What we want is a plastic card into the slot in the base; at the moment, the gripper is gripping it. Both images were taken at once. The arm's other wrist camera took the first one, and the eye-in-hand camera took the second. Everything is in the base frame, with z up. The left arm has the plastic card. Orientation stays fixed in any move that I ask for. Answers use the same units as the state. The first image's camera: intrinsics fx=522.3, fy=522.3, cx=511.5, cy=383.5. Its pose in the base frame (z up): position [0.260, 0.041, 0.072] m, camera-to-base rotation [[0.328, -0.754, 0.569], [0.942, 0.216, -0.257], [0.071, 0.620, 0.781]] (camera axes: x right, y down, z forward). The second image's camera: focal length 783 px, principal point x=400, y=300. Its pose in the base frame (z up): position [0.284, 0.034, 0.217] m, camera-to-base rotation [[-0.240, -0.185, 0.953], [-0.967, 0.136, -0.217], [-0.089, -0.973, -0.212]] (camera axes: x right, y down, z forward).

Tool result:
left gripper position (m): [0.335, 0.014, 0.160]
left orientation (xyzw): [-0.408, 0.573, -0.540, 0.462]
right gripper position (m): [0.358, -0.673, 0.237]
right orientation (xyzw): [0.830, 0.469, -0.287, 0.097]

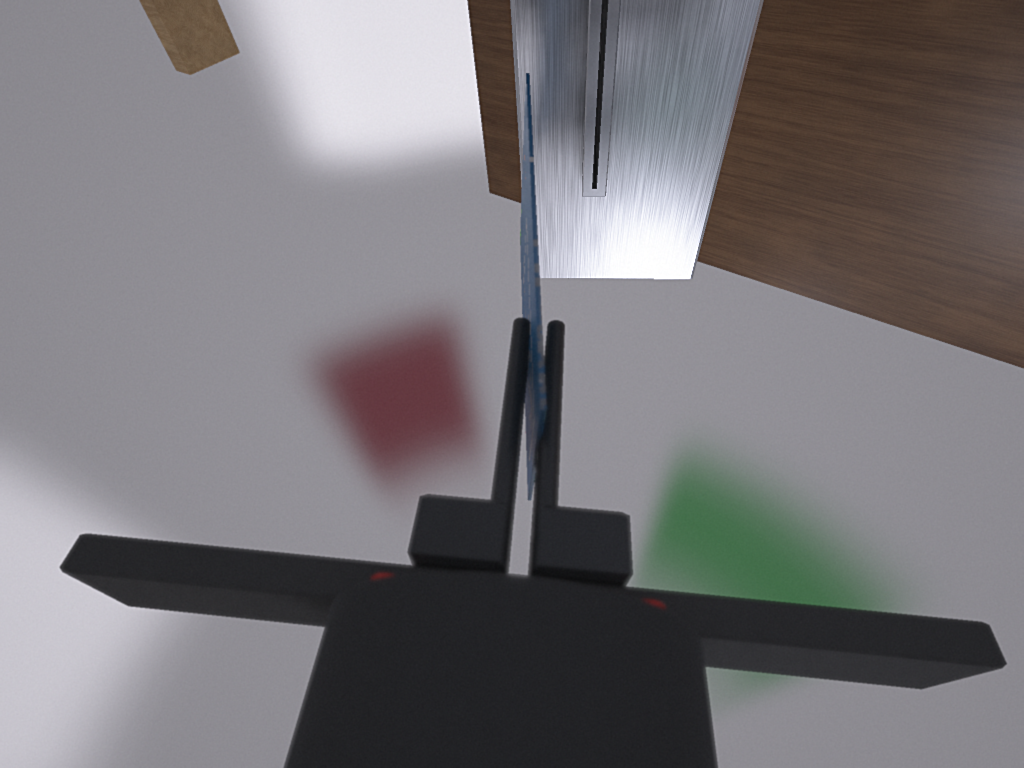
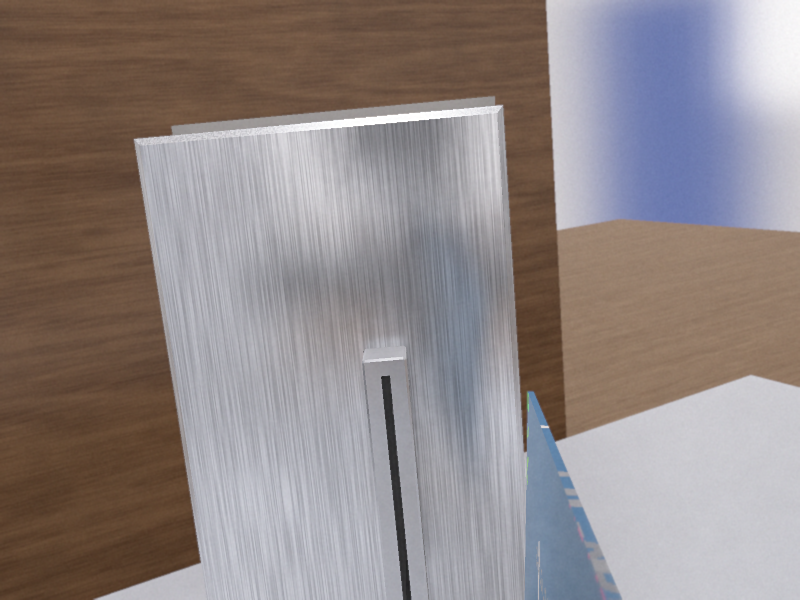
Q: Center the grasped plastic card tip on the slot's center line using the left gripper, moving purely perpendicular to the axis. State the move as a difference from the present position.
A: [0.005, 0.020, -0.004]
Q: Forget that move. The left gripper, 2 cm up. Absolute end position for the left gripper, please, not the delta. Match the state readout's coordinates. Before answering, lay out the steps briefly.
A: Now at [0.335, 0.014, 0.160]
Move by [0.000, 0.000, 0.020]
x: 0.335 + 0.000 = 0.335
y: 0.014 + 0.000 = 0.014
z: 0.160 + 0.020 = 0.180
=> [0.335, 0.014, 0.180]
